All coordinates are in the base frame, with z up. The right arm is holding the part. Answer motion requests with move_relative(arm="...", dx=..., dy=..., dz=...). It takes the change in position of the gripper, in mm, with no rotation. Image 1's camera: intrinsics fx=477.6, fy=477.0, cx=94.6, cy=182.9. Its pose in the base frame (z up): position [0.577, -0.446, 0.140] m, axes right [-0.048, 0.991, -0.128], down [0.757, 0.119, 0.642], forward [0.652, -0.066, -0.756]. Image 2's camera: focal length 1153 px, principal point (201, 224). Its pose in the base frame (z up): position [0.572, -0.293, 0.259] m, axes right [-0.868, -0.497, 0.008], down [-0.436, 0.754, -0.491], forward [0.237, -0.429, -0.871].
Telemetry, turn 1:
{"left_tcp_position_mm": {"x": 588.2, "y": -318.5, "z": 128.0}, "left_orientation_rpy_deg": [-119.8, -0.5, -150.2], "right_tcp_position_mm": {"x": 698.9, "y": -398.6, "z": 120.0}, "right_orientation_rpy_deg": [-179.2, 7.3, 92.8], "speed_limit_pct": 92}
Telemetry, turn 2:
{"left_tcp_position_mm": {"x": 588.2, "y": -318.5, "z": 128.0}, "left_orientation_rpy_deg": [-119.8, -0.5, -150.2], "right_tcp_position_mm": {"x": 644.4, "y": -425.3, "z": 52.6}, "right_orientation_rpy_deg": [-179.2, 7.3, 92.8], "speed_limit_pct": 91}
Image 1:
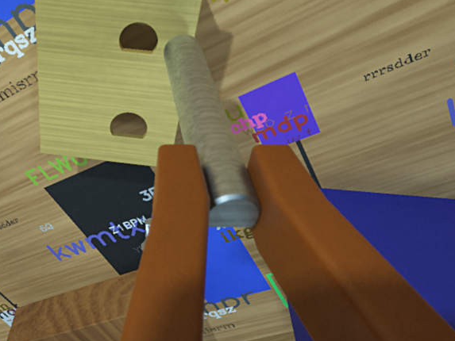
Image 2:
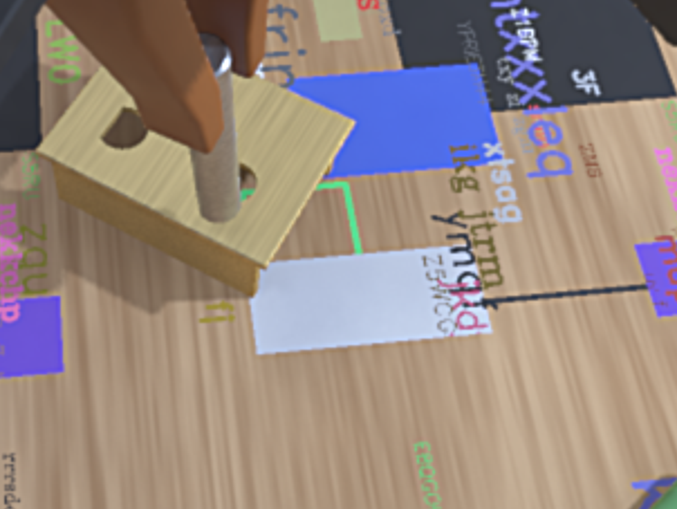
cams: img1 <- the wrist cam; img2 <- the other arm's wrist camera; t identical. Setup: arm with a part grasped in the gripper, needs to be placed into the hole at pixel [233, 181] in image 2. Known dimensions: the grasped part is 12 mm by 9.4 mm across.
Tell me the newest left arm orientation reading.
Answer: [-119.8, -0.5, -150.2]
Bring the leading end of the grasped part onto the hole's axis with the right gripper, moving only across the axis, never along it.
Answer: move_relative(arm="right", dx=3.3, dy=-14.5, dz=0.0)
